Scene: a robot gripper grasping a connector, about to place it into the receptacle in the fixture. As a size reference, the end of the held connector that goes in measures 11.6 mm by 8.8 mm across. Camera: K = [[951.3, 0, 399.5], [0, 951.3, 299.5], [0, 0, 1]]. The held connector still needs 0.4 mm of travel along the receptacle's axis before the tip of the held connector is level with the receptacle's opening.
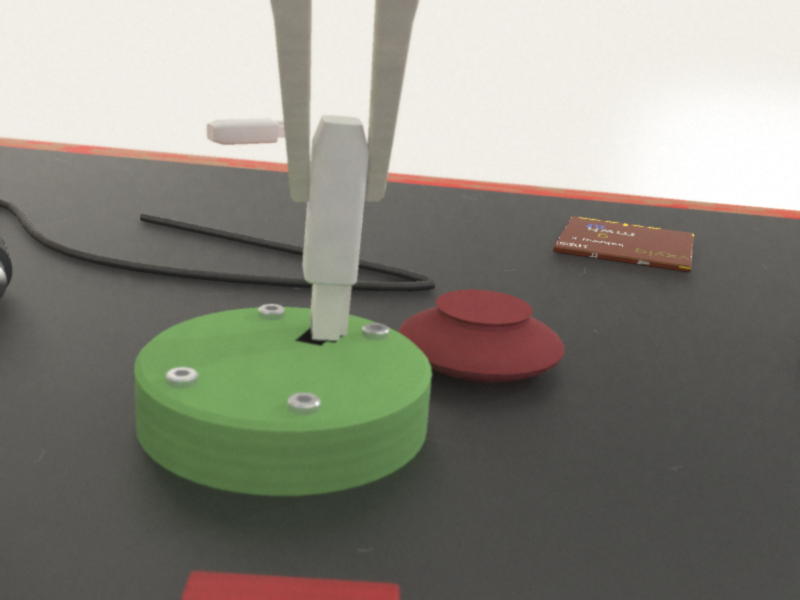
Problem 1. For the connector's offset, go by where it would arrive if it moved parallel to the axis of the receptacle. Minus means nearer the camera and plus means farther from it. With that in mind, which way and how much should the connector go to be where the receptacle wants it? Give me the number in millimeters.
-1.6 mm
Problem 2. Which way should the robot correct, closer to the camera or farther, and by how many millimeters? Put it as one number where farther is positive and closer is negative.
-1.6 mm
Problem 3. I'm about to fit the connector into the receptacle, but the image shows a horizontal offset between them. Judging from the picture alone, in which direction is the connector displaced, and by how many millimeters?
Right, 1.7 mm.
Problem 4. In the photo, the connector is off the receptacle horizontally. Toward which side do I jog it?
The left side
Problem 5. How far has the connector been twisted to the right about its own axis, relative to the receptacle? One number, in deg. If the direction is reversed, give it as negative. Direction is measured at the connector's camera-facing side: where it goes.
+26
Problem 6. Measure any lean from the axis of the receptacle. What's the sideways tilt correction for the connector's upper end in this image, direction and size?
Left, 2°
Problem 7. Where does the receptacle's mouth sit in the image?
(317, 335)
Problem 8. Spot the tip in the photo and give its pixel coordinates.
(324, 331)
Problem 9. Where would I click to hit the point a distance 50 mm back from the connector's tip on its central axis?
(340, 134)
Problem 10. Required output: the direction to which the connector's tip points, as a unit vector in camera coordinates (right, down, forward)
[-0.10, 0.94, 0.34]
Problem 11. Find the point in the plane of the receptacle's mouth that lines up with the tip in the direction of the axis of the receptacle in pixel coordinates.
(324, 332)
